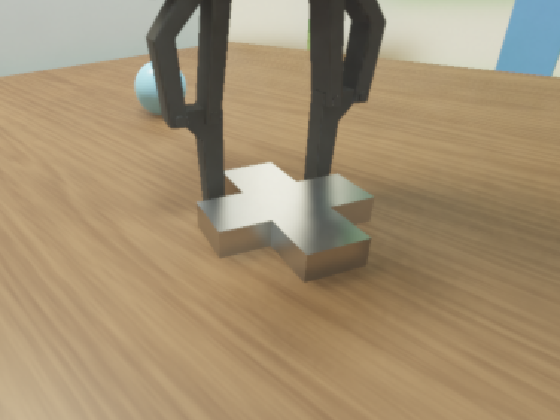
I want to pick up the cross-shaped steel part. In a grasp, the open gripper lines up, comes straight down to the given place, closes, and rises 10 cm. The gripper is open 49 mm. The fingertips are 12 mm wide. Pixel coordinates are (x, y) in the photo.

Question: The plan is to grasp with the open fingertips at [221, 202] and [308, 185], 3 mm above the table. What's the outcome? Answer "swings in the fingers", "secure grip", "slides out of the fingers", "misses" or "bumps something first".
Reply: secure grip
